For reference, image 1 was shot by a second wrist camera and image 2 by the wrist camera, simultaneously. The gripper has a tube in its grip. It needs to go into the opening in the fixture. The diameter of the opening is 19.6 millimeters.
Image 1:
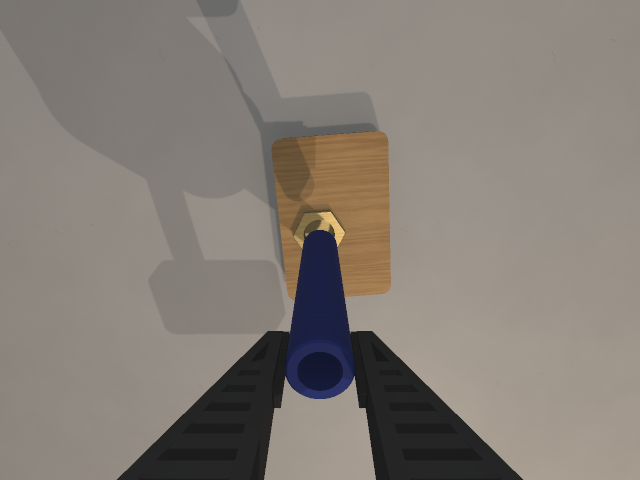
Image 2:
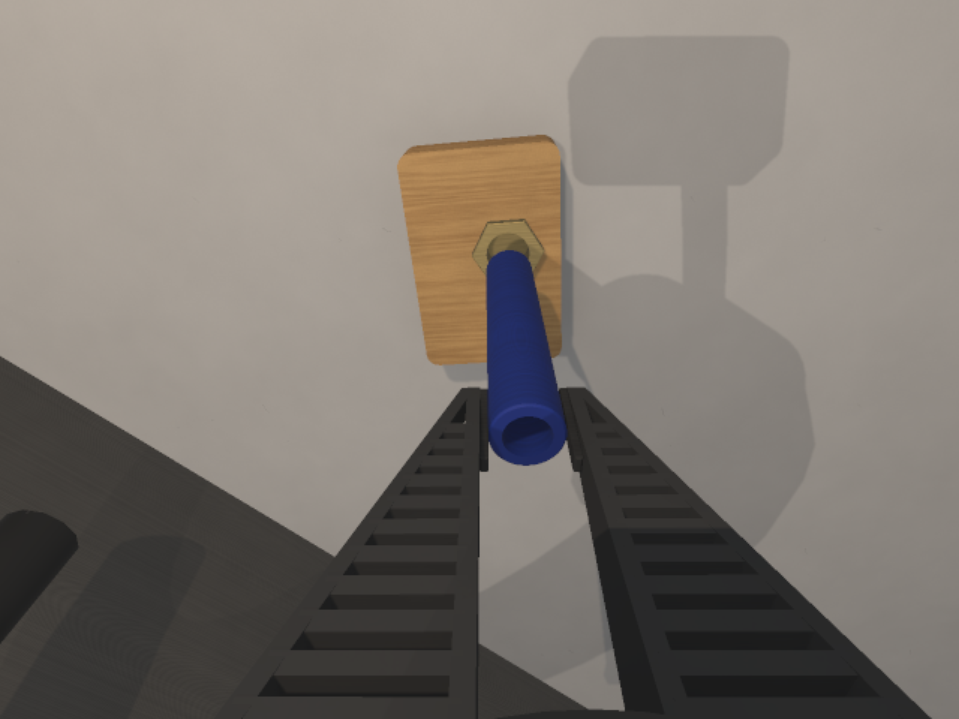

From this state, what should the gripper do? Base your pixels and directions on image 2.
It's lined up and straight, so slide it straight in.

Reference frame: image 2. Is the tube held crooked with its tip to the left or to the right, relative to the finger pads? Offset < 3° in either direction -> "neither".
neither
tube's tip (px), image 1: [320, 246]
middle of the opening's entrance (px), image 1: [319, 234]
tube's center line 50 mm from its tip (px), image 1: [320, 282]
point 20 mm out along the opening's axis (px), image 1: [319, 244]
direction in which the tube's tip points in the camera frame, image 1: [0.00, -0.30, 0.96]
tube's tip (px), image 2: [509, 272]
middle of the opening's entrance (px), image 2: [507, 254]
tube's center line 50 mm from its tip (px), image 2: [515, 326]
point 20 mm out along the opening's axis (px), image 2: [508, 270]
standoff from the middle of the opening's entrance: 22.5 mm
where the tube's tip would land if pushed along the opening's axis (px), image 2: [508, 253]
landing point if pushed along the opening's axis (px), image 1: [319, 235]
